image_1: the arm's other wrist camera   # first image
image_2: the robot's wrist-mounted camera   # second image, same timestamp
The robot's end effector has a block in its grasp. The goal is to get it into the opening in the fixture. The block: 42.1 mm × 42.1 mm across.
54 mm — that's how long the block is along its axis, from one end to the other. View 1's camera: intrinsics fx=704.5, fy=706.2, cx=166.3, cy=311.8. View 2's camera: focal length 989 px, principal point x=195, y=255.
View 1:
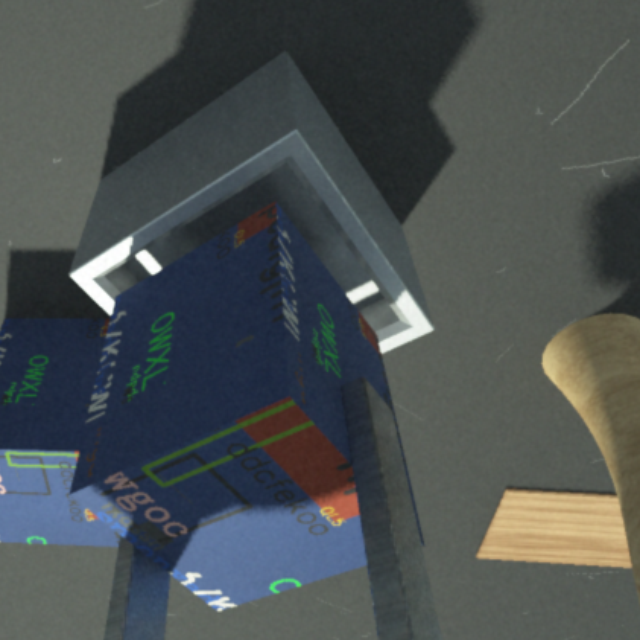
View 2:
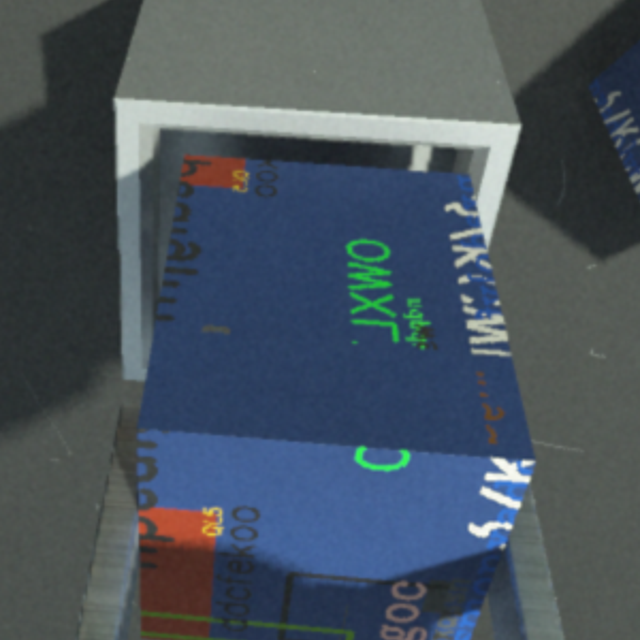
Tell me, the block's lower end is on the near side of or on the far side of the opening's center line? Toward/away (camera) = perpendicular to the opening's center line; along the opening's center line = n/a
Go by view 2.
near side

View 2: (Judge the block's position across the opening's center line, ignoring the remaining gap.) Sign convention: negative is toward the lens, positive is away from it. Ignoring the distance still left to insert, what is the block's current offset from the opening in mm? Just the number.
-0.8

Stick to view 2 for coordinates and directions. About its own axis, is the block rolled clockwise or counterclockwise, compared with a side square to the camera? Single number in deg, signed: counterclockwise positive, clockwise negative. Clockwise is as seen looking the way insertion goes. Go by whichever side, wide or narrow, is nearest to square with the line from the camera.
-6

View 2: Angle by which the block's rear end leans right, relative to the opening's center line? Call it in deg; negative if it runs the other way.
0

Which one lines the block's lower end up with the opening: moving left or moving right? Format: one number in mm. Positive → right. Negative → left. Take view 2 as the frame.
-2.4

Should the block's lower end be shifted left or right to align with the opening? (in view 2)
left
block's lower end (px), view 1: x=246, y=316
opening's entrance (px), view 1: x=252, y=302
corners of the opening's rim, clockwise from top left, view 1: x=102, y=280, x=287, y=166, x=401, y=325, x=226, y=406
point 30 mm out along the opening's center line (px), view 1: x=253, y=399
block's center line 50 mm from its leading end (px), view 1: x=247, y=502
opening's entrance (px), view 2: x=297, y=269
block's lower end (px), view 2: x=312, y=273
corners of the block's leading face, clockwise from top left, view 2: x=184, y=154, x=469, y=174, x=421, y=375, x=180, y=356
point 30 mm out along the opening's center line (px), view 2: x=296, y=405
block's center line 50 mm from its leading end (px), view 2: x=314, y=535
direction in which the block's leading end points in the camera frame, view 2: [0.09, -0.63, 0.78]
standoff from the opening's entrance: 2.0 mm
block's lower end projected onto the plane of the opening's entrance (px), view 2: x=311, y=265
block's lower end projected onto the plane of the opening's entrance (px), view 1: x=246, y=310

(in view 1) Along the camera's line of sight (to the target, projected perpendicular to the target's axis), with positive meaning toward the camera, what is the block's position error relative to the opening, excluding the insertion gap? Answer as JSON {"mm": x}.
{"mm": -2.1}

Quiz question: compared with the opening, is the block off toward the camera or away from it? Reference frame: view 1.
Away from it
